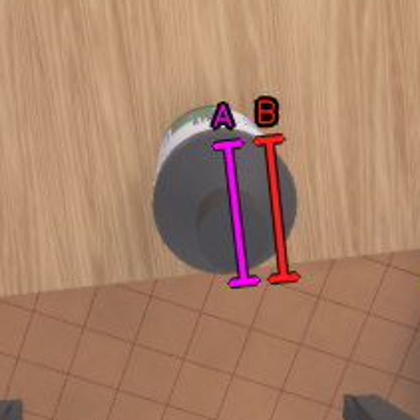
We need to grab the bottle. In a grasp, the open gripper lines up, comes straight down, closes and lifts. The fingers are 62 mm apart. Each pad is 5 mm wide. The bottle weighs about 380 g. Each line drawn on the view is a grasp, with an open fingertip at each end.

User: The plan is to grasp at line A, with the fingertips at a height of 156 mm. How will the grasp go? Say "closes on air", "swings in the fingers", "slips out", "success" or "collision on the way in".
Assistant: success
